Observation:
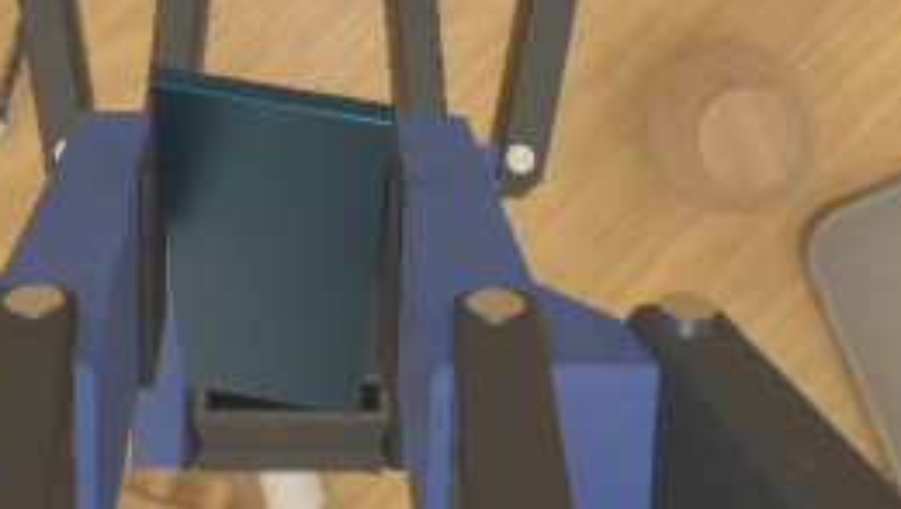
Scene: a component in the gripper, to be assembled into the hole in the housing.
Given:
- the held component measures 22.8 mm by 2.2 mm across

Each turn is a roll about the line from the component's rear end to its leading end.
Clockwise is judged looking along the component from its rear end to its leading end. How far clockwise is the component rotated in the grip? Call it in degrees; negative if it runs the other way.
+10
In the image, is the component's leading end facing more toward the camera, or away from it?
Away
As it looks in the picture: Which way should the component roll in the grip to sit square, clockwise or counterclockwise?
Counterclockwise
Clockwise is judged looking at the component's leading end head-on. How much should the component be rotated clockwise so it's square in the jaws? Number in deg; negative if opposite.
+10
